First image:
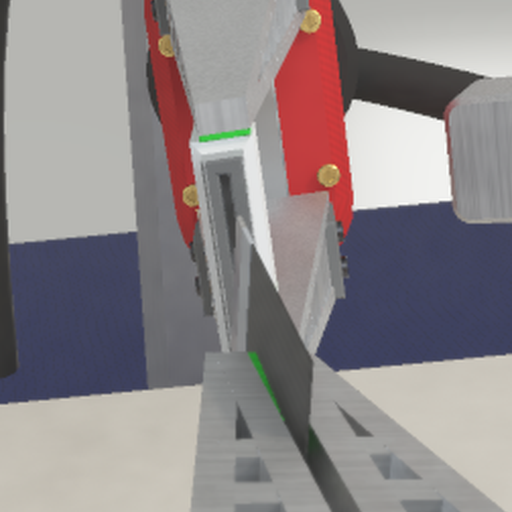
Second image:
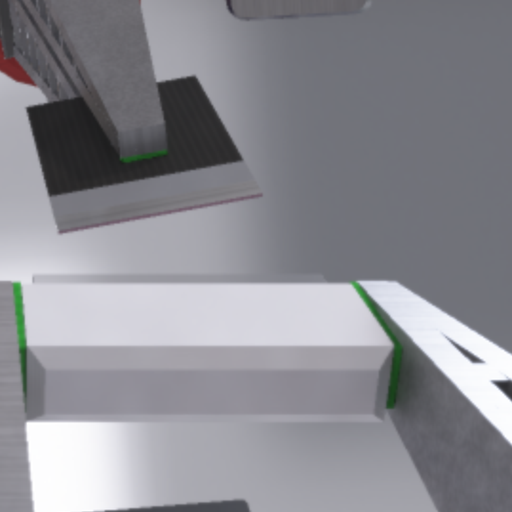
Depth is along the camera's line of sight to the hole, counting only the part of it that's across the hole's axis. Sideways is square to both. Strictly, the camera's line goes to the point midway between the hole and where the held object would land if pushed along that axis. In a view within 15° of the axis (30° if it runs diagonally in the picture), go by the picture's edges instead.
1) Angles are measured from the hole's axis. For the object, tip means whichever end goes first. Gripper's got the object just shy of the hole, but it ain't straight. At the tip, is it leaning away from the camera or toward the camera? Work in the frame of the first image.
Toward
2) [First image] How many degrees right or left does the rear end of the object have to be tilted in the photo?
9° left.
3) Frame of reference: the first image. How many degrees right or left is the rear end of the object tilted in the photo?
9° right.
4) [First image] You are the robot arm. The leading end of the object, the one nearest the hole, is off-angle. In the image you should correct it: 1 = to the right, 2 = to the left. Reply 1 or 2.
1
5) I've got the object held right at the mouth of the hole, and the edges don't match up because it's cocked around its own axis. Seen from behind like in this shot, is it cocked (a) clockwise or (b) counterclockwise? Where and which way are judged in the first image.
a
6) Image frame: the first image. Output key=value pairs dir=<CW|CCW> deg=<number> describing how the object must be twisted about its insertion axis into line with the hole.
dir=CCW deg=10
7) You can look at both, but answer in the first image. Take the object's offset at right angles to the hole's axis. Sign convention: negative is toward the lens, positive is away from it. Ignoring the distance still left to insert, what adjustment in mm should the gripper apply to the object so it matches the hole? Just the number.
2.0
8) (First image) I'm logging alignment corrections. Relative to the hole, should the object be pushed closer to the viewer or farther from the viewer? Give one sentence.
It should be pushed farther from the viewer.
